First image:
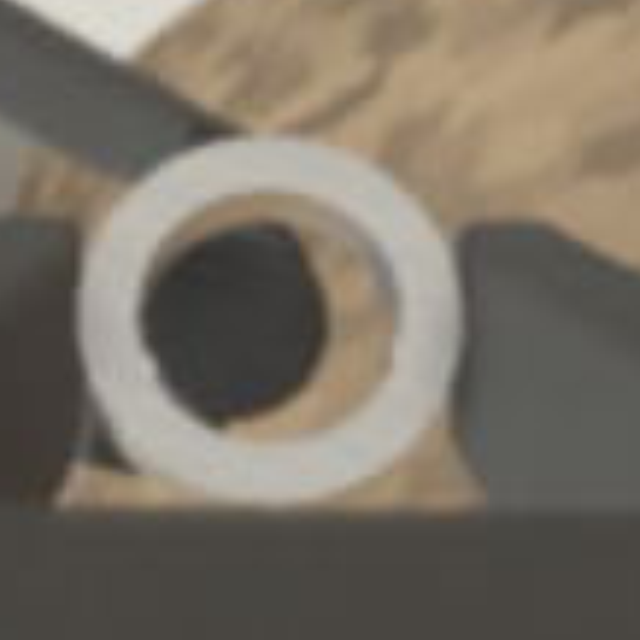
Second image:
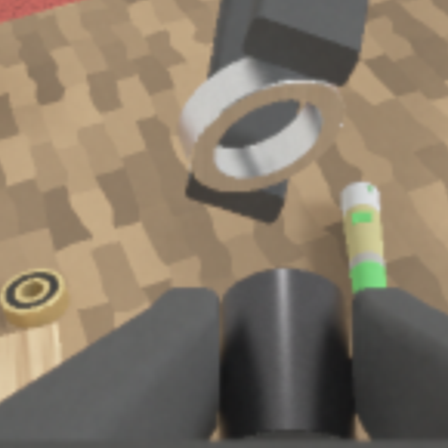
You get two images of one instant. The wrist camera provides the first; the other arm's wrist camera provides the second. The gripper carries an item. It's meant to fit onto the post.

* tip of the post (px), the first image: [230, 323]
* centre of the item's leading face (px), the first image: [266, 340]
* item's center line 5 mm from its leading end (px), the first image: [268, 324]
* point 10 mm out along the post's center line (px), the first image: [237, 331]
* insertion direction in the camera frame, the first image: [-0.06, -0.07, 1.00]
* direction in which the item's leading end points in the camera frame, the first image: [-0.01, 0.31, 0.95]
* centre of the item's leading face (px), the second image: [268, 140]
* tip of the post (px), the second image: [283, 302]
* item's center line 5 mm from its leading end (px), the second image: [260, 121]
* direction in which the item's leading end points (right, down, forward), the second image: [0.35, 0.84, -0.42]
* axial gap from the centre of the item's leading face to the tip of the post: 42 mm
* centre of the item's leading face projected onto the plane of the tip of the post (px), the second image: [273, 301]
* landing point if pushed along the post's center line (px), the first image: [231, 307]
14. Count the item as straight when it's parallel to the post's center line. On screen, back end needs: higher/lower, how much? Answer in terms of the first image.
Lower, 22°
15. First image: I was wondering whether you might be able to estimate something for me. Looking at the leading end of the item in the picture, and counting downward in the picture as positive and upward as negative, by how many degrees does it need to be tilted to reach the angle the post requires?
-22°
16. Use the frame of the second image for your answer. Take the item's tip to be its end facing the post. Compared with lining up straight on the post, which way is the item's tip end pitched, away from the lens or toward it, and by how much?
Away from the lens, 11°
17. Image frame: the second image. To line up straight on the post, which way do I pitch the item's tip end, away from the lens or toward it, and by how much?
Toward the lens, 11°
